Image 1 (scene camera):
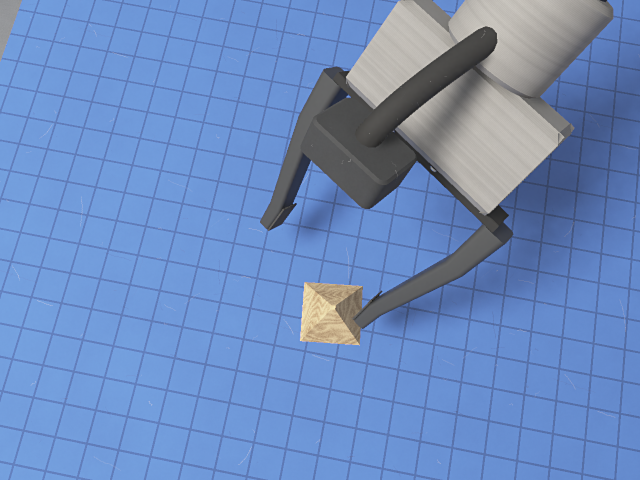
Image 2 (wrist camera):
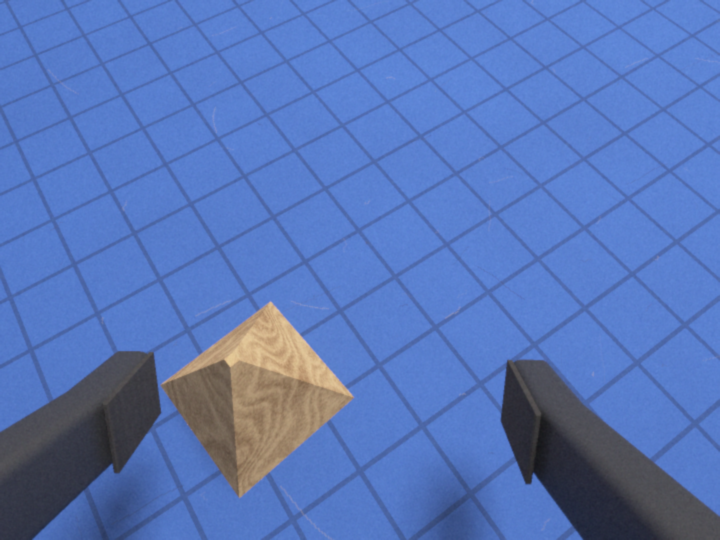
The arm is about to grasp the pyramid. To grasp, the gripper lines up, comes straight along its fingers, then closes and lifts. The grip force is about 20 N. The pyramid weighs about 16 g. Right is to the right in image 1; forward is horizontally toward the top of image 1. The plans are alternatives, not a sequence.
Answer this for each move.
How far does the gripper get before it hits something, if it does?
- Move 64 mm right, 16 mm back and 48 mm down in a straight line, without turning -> About 62 mm
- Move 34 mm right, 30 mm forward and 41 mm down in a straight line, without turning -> About 54 mm
